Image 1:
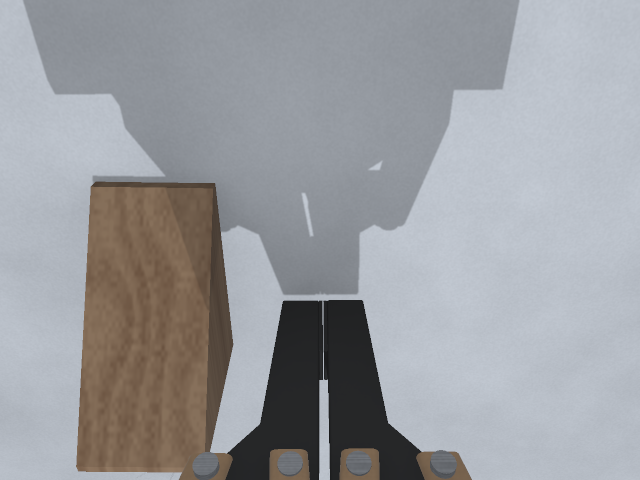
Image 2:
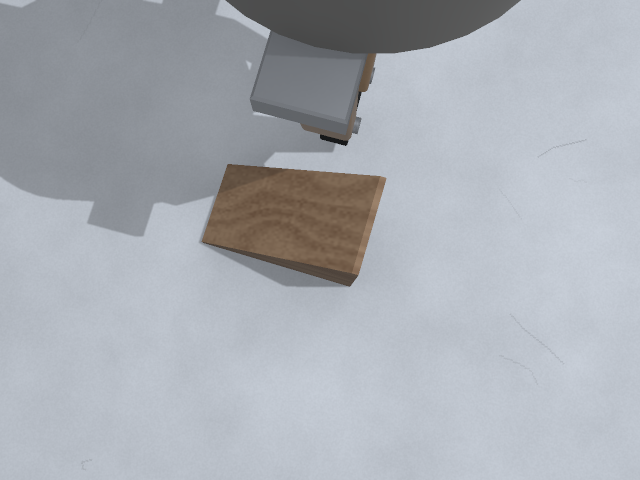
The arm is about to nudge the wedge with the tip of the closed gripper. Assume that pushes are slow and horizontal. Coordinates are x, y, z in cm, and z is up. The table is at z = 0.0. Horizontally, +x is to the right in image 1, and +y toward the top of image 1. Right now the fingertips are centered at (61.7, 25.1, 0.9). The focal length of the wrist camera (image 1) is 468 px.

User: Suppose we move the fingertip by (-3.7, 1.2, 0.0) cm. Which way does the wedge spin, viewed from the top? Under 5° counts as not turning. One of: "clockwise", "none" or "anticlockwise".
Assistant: anticlockwise

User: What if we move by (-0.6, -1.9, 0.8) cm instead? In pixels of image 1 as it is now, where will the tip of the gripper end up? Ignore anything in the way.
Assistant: (303, 383)
